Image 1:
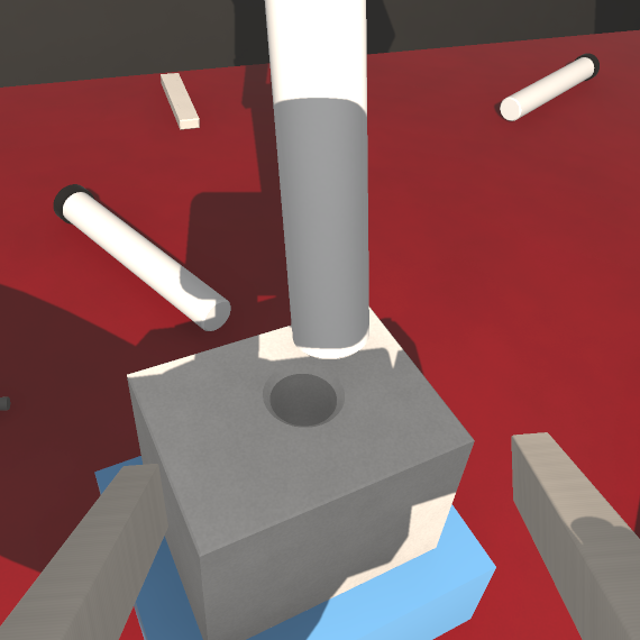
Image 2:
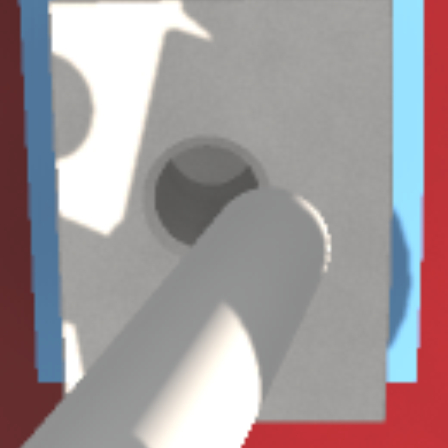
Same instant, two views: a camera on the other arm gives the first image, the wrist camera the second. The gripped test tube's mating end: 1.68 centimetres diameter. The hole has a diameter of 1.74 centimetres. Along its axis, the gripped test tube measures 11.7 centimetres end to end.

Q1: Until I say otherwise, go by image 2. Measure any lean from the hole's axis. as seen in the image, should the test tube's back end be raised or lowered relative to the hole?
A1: it should be raised.
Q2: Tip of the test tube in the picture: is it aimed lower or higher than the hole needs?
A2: higher
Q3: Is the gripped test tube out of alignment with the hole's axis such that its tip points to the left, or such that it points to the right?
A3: right
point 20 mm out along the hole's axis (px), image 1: (308, 339)
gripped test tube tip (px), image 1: (331, 338)
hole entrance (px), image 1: (303, 394)
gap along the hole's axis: 29.4 mm
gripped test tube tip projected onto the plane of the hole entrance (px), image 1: (321, 421)
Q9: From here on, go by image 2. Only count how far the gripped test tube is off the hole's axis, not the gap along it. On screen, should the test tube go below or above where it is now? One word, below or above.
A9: below
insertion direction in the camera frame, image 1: [-0.08, 0.73, 0.67]
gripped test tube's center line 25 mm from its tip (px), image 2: (236, 299)
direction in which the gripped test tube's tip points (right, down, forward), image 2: [0.36, -0.27, 0.89]
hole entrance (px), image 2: (207, 200)
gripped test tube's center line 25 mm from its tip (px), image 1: (326, 237)
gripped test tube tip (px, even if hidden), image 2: (271, 244)
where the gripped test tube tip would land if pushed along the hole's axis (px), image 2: (266, 197)
